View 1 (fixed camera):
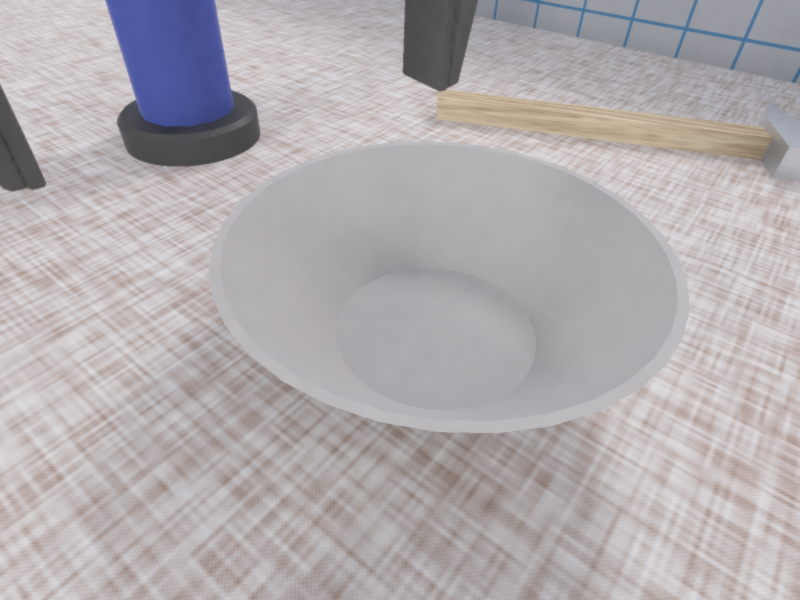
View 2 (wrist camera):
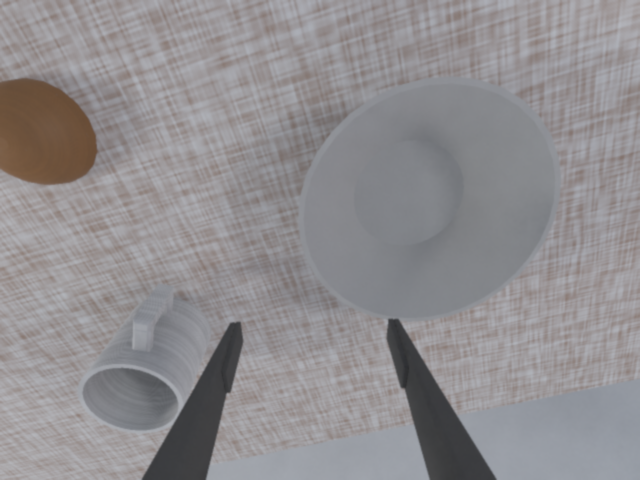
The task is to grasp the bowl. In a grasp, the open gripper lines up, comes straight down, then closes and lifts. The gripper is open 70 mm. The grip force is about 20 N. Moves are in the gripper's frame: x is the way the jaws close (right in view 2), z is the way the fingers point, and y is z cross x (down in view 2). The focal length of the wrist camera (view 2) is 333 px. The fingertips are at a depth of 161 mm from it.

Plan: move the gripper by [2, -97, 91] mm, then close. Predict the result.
A finger hits the bowl on the way in.

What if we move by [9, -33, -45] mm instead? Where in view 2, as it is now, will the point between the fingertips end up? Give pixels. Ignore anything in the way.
[342, 346]

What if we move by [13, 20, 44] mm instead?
[334, 305]
